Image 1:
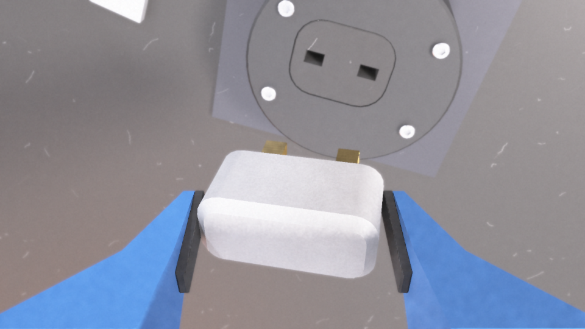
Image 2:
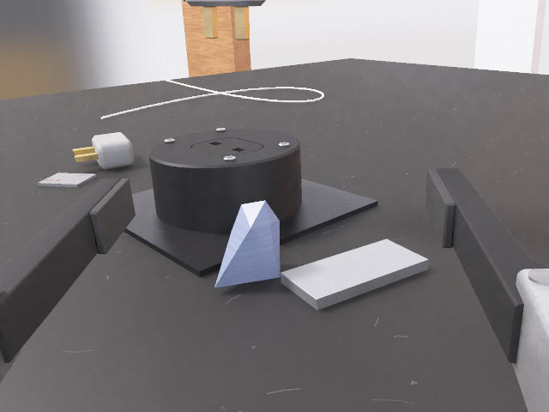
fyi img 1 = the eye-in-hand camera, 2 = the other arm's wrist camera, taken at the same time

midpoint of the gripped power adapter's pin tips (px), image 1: (312, 149)
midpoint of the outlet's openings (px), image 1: (341, 65)
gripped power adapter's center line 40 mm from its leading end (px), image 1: (284, 241)
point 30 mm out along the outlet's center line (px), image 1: (333, 100)
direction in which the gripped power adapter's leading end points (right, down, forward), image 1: [0.20, -0.57, 0.80]
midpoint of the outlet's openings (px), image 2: (226, 146)
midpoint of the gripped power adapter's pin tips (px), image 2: (226, 38)
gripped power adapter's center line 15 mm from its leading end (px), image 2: (225, 8)
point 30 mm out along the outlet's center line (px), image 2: (222, 92)
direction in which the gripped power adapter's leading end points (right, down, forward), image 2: [0.01, 0.93, 0.35]
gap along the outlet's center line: 57.7 mm
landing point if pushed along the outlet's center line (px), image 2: (234, 146)
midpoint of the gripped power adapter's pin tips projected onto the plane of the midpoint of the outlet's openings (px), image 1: (331, 71)
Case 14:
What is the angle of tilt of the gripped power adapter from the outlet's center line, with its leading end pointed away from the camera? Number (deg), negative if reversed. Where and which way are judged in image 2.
1.0
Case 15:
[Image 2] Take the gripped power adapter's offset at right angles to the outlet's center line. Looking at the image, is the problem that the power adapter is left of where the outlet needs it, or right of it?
It's right of it.
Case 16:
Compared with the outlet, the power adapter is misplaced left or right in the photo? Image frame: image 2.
Right
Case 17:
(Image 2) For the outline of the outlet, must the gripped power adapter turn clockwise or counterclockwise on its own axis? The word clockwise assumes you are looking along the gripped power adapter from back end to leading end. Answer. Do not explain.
clockwise
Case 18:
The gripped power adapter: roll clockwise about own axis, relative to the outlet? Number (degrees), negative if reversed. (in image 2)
-12.0
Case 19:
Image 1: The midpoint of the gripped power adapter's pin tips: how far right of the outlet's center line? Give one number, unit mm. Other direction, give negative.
-3.1
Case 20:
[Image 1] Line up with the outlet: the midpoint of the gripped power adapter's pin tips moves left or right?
right
